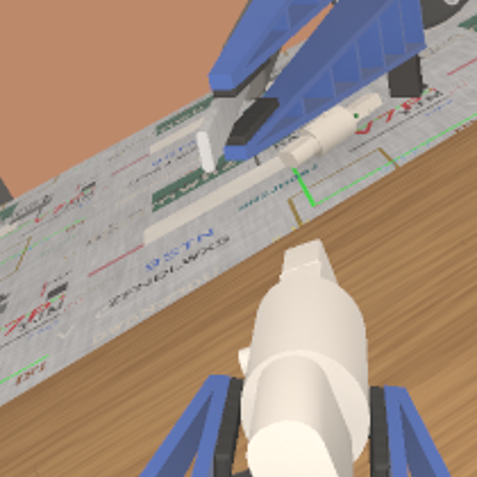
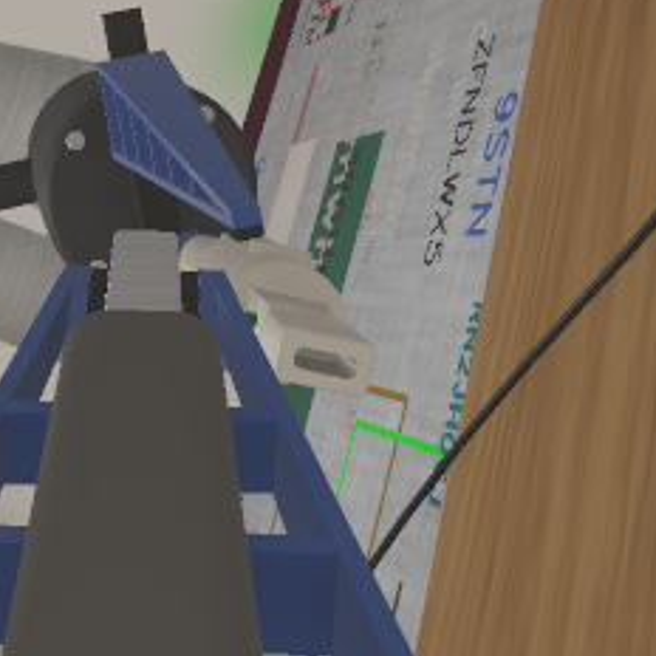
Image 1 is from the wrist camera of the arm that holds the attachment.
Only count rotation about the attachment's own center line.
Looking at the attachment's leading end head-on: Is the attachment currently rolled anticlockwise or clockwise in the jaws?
Clockwise
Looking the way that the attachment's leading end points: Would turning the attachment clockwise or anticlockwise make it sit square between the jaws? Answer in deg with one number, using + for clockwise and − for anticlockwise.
24.1
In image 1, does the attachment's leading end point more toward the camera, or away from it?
Away
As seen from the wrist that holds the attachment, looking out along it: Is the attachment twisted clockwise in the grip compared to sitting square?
No
